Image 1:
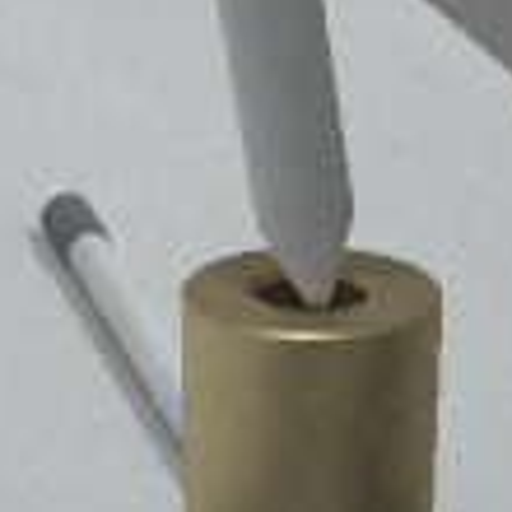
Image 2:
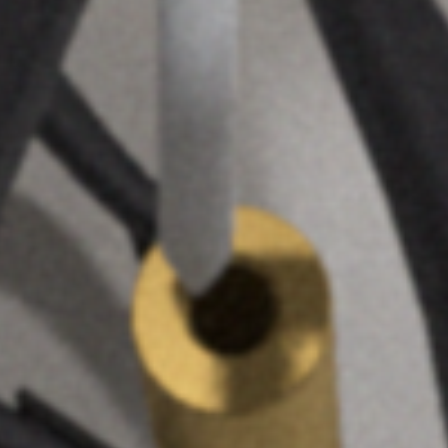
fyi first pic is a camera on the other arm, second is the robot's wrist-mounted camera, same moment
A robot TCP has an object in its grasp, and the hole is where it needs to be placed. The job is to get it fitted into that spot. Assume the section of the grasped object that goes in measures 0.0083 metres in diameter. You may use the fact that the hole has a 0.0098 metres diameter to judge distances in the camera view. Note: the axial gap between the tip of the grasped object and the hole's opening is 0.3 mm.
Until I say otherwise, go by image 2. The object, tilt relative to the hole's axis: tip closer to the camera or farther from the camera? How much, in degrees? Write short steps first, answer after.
Tip at (196, 286)
30 mm back along its center line: (196, 93)
If it were straight, that would be at (172, 131)
The difference has a component of 36.1 px farther from the camera
At about 9.05 px/mm, that's 36.1 / 9.05 = 4.0 mm
Its tail end leans asin(4.0 / 30) = 8° that way, so its tip points closer to the camera
=> 8 deg closer
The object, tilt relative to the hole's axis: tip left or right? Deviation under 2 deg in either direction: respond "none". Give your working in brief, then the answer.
Tip at (196, 286)
30 mm back along its center line: (196, 93)
If it were straight, that would be at (172, 131)
The difference has a component of 28.7 px right
At about 9.79 px/mm, that's 28.7 / 9.79 = 2.9 mm
Its tail end leans asin(2.9 / 30) = 6° that way, so its tip points left
=> left
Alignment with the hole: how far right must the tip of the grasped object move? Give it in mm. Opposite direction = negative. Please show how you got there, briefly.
Tip at (196, 286), hole at (231, 304)
Gap along the axis ≈ 0.3 mm
Pushed straight in, it lands at (196, 288)
Its miss has a component of 32.5 px left
Scale that way ≈ 9.03 px/mm
Offset = 32.5 / 9.03 = 3.6 mm
=> 3.6
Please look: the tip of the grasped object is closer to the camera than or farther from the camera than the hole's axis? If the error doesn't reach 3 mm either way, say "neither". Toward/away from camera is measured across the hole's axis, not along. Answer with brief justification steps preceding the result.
Image 2: tip at (196, 286), hole at (231, 304)
Image 1: tip at (318, 300), hole at (311, 286)
Let g be the gap along the axis, d the offset away from image 2's camera, and s the offset to the right in image 2
s ≈ -3.6 mm
In image 2 it looks 2.2 mm out along the axis: 0.45 g + 0.89 d + 0.02 s = 2.2
In image 1 it looks -1.2 mm out along the axis: 0.94 g - 0.23 d + 0.25 s = -1.2
Solving: g = 0.3 mm, d = 2.4 mm
=> neither
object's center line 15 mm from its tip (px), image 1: (290, 128)
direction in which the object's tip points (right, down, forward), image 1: [0.16, 0.93, 0.34]
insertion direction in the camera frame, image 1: [-0.01, 0.94, 0.34]
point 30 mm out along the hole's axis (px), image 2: (211, 149)
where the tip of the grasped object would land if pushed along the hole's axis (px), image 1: (318, 304)
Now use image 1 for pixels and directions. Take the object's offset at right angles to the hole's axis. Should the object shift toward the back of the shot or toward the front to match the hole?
Toward the back
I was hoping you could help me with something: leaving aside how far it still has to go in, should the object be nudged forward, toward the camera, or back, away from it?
back
